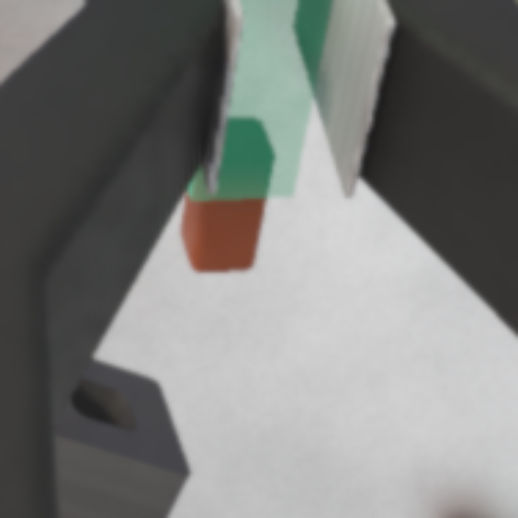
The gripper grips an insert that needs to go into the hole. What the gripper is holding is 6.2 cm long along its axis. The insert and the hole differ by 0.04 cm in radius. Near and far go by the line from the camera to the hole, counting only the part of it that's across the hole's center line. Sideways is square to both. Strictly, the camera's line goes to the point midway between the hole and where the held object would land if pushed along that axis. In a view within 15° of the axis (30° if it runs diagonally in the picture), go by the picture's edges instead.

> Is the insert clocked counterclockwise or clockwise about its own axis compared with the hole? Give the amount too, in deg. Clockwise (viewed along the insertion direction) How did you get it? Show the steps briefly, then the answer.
Across its tip, its midline runs from (184, 251) to (248, 248)
Matched to the hole, that would run from (183, 249) to (248, 250)
So it's rolled about 5° counterclockwise
Final answer: counterclockwise, 5°

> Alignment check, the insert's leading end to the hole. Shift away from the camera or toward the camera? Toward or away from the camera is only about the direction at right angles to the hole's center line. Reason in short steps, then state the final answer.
Tip at (216, 249), hole at (101, 402)
Gap along the axis ≈ 18.9 mm
Pushed straight in, it lands at (128, 425)
Its miss has a component of 6.3 px toward the camera
Scale that way ≈ 5.23 px/mm
Offset = 6.3 / 5.23 = 1.2 mm
Final answer: away

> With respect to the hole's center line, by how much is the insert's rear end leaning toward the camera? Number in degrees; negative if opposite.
25

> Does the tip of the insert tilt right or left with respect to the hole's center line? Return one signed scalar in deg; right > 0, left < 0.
12

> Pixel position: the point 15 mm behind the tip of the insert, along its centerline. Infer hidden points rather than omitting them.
(239, 117)

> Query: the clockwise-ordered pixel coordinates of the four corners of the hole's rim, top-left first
(64, 372), (127, 392), (139, 434), (74, 413)

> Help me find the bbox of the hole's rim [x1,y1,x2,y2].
[64, 372, 139, 434]

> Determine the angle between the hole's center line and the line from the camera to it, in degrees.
62°

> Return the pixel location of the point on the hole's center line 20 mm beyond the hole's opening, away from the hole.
(191, 218)

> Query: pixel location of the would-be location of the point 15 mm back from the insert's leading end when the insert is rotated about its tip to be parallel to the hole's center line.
(290, 100)
